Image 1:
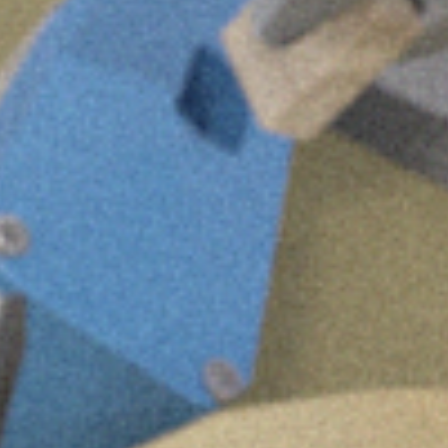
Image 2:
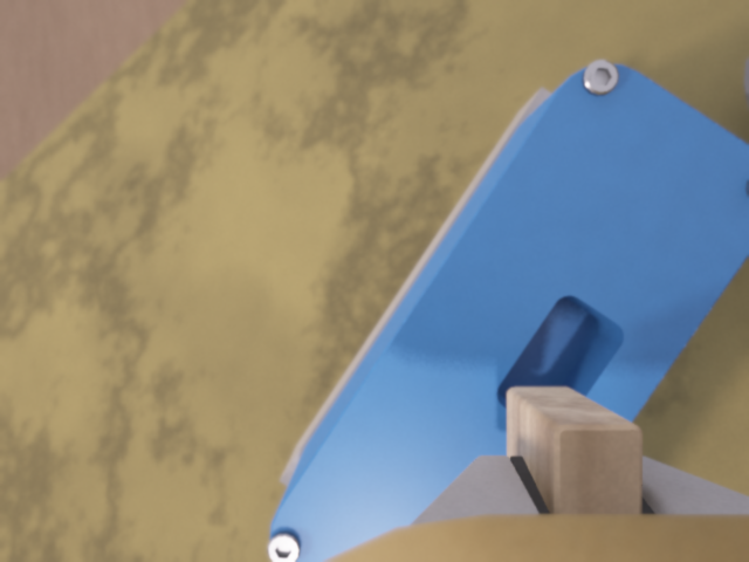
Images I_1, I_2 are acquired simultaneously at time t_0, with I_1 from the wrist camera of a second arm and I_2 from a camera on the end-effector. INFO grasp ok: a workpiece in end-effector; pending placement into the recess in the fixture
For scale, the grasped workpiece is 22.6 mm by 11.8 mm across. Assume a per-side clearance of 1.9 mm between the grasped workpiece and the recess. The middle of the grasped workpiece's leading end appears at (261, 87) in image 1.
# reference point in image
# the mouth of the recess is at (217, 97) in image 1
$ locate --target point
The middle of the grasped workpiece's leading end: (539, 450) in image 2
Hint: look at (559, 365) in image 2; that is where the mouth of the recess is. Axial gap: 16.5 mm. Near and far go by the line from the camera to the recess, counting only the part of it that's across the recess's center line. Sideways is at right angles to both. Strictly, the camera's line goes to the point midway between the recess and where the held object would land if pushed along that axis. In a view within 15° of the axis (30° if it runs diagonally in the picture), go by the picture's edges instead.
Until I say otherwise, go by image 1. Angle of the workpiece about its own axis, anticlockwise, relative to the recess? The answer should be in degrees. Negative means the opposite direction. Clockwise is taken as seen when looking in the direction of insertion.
33.5
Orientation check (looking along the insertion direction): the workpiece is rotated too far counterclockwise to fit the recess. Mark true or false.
True
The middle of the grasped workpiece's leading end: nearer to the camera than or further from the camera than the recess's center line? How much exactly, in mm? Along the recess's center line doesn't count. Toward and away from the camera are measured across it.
Nearer, 13.6 mm
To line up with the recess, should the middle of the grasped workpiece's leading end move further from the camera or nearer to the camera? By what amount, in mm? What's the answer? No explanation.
Further, 13.6 mm
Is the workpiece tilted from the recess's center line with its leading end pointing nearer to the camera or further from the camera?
Nearer
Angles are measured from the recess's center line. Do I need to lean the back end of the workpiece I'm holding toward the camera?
Yes.
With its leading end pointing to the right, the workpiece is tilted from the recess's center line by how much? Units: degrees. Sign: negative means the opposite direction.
0.0
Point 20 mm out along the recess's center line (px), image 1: (281, 32)
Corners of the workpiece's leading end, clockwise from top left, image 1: (220, 36), (261, 49), (304, 140), (261, 129)
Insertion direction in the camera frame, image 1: [-0.58, 0.65, 0.50]
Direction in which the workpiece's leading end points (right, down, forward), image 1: [-0.60, 0.67, 0.44]
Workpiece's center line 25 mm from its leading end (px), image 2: (587, 498)
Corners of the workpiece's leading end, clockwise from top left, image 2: (509, 390), (568, 389), (568, 510), (509, 510)
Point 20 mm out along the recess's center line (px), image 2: (589, 386)
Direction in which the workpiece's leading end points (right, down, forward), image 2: [-0.02, -0.01, 1.00]
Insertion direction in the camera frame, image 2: [0.03, -0.05, 1.00]
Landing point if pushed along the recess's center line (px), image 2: (521, 425)
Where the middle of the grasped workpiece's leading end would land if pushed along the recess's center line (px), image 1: (206, 142)
